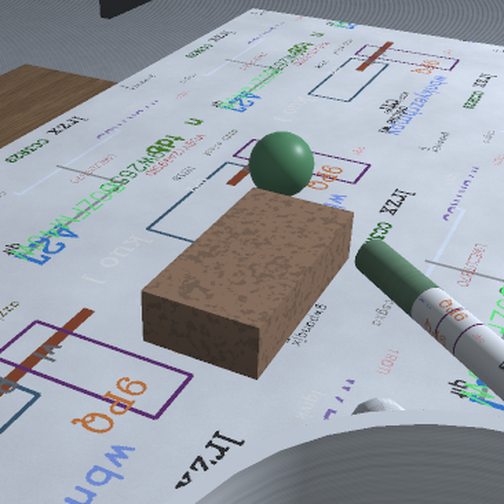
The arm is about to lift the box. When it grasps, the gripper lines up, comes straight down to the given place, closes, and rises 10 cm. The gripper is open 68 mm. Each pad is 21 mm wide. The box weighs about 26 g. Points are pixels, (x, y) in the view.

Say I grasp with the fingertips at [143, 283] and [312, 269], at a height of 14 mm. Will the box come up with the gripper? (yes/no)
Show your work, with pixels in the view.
Way in: a finger hits the box at [318, 256].
Answer: no
